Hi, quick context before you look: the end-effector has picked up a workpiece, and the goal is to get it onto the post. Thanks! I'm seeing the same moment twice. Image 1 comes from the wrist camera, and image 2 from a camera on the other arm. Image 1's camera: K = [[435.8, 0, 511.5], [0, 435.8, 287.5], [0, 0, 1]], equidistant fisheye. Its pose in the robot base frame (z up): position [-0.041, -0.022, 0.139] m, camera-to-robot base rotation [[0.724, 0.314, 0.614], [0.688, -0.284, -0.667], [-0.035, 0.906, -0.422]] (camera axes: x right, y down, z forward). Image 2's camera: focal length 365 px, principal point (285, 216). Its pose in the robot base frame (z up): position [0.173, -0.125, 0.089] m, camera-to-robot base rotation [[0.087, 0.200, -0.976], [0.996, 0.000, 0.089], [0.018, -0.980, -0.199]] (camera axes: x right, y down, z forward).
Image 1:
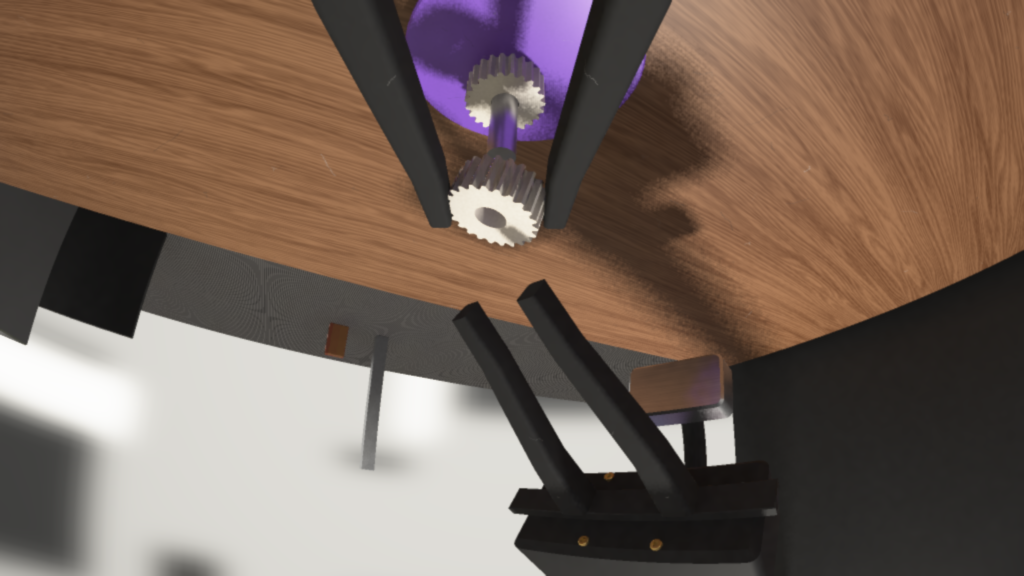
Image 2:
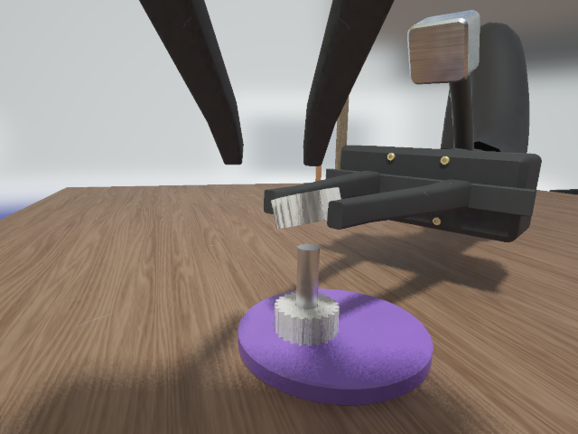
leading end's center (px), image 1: (503, 187)
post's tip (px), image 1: (501, 157)
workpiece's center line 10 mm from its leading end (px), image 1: (492, 213)
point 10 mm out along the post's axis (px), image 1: (499, 181)
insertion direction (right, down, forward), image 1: [0.04, -0.91, 0.42]
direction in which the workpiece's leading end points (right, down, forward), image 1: [0.31, -0.86, 0.41]
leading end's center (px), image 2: (310, 222)
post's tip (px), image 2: (308, 247)
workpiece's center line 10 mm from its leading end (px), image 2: (305, 198)
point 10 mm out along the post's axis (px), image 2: (309, 224)
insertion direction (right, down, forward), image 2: [-0.02, 0.98, 0.20]
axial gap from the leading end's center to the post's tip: 11 mm
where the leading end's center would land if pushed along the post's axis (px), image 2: (309, 248)
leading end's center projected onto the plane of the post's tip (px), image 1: (505, 159)
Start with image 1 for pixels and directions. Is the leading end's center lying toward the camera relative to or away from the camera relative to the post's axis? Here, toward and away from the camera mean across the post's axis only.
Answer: away
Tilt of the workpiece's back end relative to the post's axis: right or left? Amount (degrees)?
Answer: left, 16°
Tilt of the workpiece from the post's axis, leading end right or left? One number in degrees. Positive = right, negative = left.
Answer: 16
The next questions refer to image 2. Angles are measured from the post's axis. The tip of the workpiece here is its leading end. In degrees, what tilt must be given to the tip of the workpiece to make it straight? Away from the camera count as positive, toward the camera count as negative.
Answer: +10°
